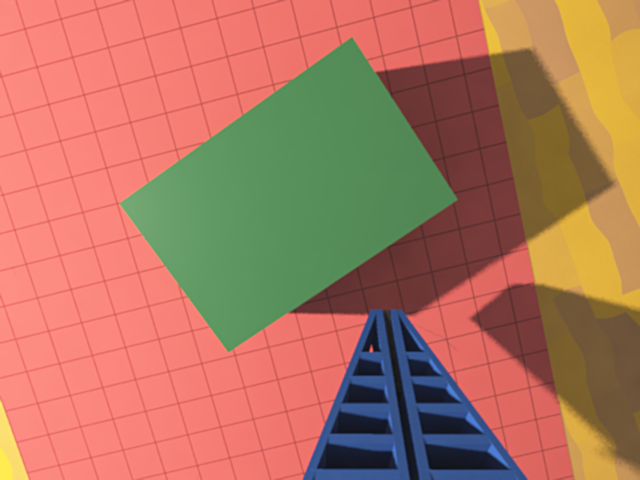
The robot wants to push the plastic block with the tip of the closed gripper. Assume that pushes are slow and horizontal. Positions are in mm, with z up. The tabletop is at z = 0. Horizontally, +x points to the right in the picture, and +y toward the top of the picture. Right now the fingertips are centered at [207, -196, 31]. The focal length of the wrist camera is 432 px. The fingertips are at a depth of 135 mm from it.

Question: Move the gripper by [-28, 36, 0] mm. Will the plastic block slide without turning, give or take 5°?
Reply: Yes

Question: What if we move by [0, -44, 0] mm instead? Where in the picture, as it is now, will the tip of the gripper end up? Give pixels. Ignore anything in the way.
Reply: [381, 458]

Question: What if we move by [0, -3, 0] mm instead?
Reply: [383, 335]

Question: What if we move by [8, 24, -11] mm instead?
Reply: [403, 244]

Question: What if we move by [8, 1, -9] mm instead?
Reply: [405, 315]

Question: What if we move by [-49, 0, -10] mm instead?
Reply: [234, 315]

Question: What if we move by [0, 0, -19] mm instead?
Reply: [376, 308]

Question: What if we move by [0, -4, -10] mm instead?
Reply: [379, 326]

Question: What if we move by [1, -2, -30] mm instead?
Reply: [374, 307]
